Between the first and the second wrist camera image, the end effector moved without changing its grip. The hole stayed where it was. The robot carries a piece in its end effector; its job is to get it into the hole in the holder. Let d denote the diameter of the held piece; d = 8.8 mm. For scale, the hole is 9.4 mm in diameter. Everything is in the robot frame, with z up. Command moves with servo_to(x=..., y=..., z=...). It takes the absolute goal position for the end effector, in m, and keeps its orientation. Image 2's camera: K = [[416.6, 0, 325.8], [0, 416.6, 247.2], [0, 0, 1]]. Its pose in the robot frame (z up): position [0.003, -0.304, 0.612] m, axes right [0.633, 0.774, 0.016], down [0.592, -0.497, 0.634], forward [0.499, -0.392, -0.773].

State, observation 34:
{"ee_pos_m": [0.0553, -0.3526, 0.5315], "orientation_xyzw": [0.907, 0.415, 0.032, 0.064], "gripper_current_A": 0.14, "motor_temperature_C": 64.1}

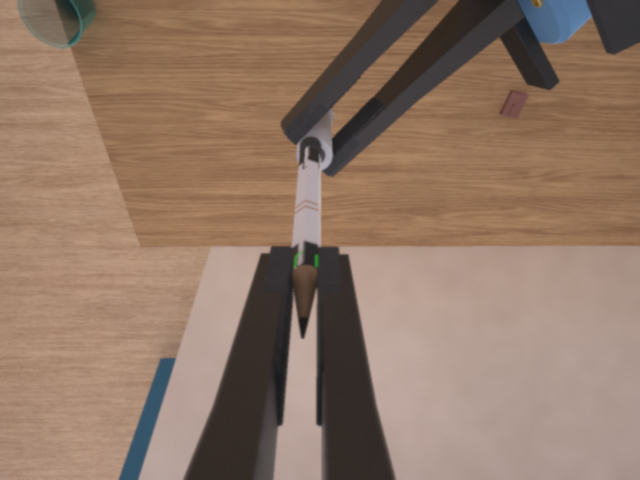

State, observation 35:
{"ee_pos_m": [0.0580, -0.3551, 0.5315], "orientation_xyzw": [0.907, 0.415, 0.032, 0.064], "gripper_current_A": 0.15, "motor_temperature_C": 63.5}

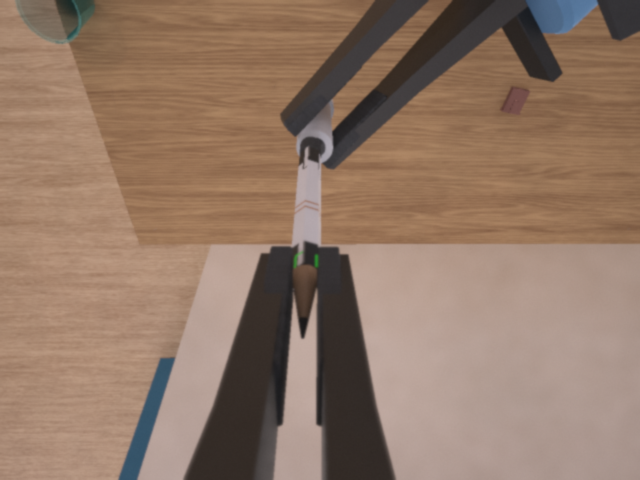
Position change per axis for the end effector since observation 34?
[0.0027, -0.0025, 0.0000]

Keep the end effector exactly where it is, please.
servo_to(x=0.0580, y=-0.3551, z=0.5315)
